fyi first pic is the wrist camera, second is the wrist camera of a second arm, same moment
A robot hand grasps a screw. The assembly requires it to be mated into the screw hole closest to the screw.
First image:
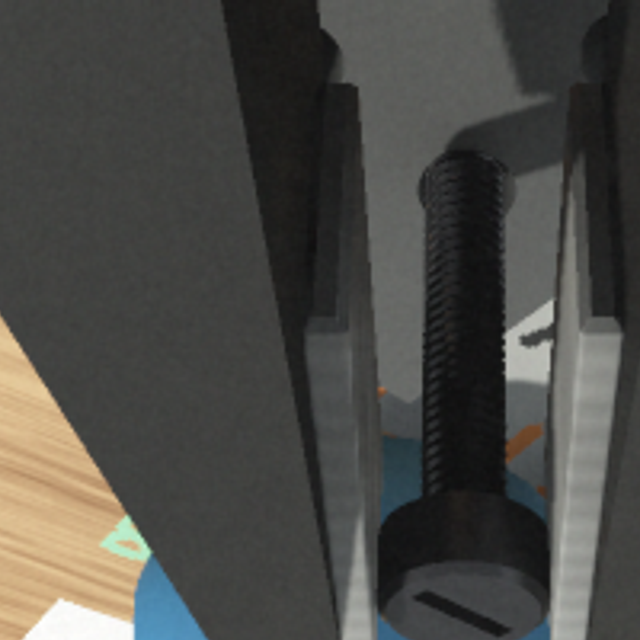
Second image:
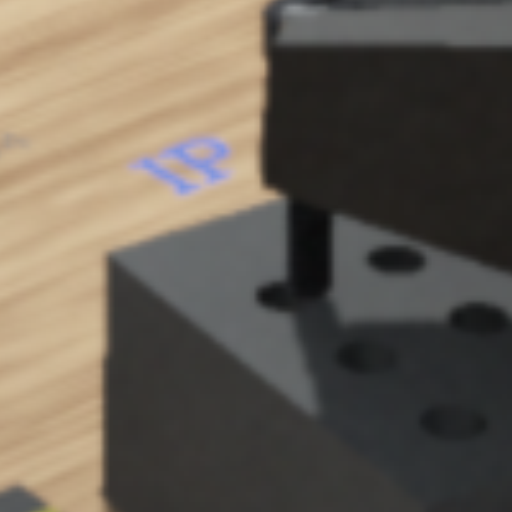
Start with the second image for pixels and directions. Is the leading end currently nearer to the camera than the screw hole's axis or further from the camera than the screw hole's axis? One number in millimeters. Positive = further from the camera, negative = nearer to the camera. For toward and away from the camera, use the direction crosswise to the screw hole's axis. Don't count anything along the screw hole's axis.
-0.3
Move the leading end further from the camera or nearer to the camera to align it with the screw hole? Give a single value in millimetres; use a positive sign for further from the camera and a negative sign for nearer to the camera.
0.3
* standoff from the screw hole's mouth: 1.2 mm
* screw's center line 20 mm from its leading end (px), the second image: (310, 109)
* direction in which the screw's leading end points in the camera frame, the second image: [0.12, 0.77, 0.63]
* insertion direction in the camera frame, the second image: [0.06, 0.76, 0.65]
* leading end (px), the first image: (464, 175)
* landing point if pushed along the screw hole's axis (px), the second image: (308, 298)
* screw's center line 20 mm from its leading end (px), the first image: (464, 446)
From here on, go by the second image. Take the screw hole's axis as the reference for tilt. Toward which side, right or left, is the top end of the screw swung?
left
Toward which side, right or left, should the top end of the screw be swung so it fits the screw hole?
right
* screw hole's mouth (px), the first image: (467, 191)
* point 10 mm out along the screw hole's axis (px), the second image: (291, 210)
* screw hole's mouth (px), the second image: (285, 296)
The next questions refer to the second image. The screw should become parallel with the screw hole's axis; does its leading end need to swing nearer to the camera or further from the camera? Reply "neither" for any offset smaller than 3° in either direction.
neither
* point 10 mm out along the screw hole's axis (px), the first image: (467, 311)
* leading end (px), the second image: (309, 288)
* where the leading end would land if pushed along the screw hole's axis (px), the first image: (464, 161)
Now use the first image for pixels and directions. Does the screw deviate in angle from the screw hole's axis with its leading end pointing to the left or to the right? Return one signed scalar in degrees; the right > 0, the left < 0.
0
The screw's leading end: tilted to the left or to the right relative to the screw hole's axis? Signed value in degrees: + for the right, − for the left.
0
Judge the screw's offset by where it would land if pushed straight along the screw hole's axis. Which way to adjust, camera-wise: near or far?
Far.
